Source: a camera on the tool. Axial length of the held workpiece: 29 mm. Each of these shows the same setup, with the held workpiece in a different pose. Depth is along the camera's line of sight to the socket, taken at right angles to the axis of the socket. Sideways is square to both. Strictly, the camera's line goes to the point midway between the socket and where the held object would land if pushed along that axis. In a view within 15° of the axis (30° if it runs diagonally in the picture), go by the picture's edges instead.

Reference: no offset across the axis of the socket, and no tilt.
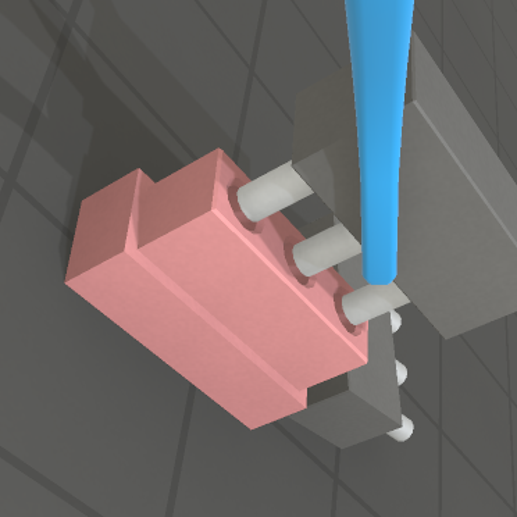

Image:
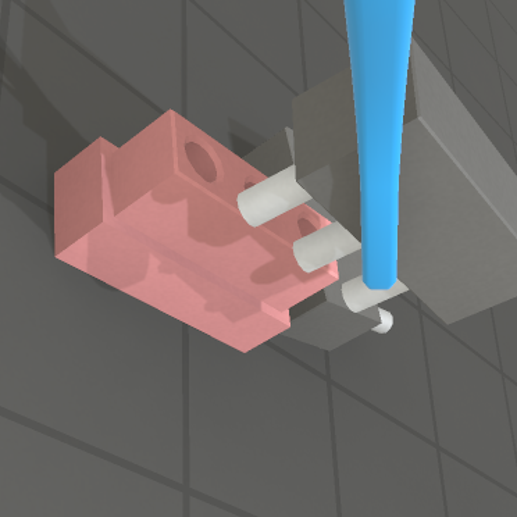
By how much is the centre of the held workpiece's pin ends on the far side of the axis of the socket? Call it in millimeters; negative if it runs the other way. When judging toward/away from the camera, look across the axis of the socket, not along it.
-13.2
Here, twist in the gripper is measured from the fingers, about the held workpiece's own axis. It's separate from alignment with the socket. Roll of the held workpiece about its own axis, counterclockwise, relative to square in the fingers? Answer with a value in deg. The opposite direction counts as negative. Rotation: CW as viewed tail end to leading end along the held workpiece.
8
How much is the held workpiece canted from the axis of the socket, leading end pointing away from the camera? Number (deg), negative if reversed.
-2
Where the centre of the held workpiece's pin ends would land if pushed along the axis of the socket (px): x=261, y=281

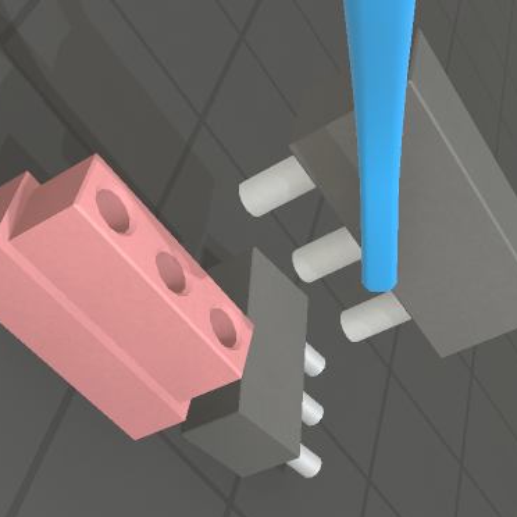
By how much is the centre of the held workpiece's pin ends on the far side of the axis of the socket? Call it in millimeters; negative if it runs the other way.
1.6
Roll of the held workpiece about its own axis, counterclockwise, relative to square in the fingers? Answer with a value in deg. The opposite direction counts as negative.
-11
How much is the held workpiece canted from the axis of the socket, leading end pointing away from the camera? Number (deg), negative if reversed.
-1
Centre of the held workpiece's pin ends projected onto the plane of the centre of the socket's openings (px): x=202, y=312

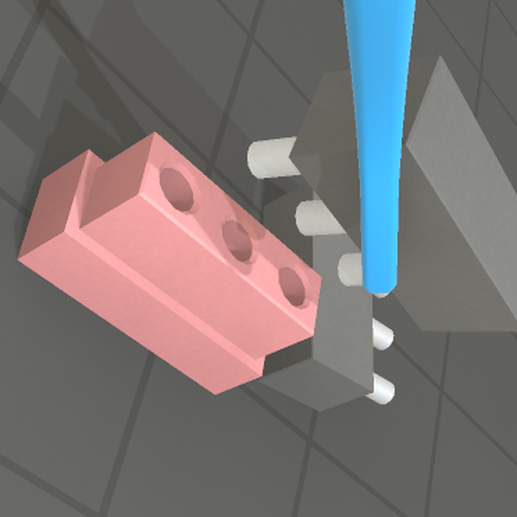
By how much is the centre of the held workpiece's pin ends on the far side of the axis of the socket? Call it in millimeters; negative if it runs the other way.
1.6
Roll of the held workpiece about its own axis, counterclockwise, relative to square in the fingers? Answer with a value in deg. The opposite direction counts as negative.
2
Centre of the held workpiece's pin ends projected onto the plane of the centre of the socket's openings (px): x=251, y=245

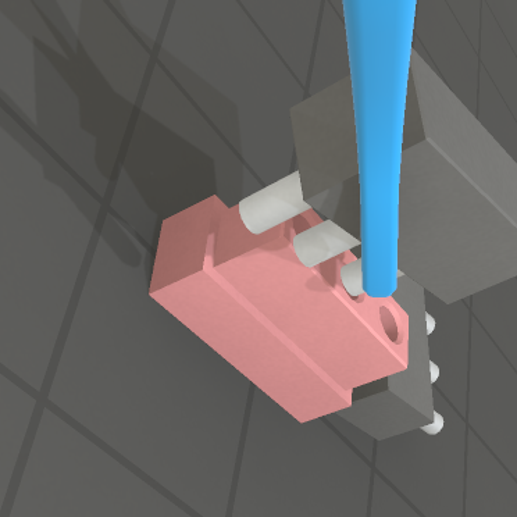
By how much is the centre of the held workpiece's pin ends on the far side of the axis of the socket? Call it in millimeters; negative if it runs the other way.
-19.1
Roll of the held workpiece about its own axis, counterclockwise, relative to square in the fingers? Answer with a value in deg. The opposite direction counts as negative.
17
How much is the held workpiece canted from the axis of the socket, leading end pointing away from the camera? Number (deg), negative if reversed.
-2
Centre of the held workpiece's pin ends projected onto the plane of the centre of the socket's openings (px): x=280, y=261

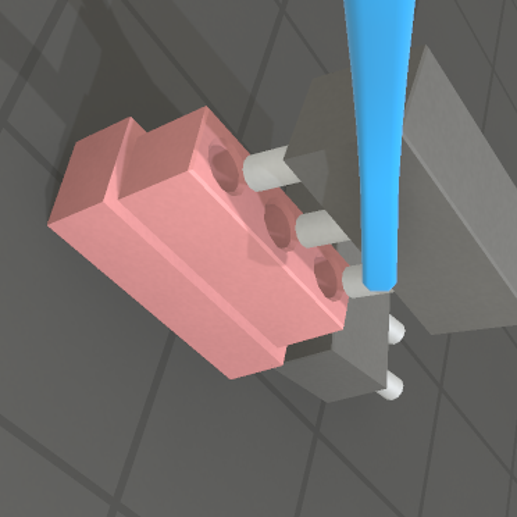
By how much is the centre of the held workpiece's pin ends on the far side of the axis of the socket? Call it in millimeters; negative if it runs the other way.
1.5
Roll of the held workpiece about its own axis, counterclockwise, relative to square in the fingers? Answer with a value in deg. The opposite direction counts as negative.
0
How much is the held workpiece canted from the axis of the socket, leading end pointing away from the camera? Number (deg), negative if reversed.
6
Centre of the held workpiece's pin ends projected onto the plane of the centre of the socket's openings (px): x=291, y=236

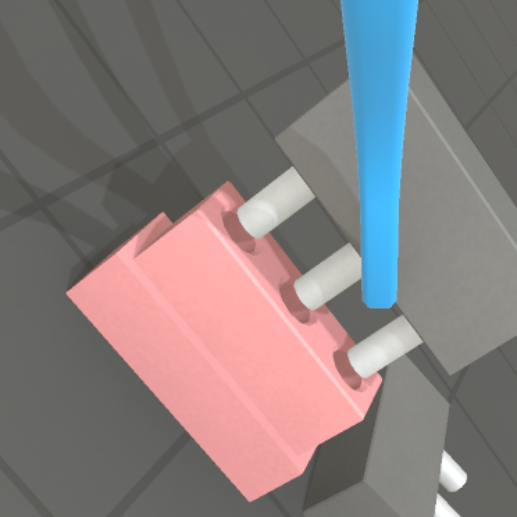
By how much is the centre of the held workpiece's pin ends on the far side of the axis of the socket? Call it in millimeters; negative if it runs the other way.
-0.1
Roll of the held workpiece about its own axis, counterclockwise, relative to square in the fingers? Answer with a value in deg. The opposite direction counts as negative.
-27
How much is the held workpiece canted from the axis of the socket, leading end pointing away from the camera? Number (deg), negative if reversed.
-6
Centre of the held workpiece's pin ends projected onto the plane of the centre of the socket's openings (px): x=297, y=300

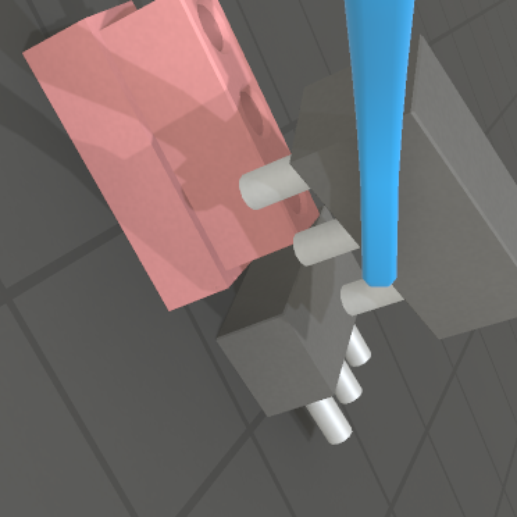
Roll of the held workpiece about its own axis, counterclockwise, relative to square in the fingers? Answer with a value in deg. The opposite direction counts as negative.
0
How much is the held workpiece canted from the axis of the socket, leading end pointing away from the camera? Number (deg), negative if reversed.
8
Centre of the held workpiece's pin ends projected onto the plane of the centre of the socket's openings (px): x=295, y=252
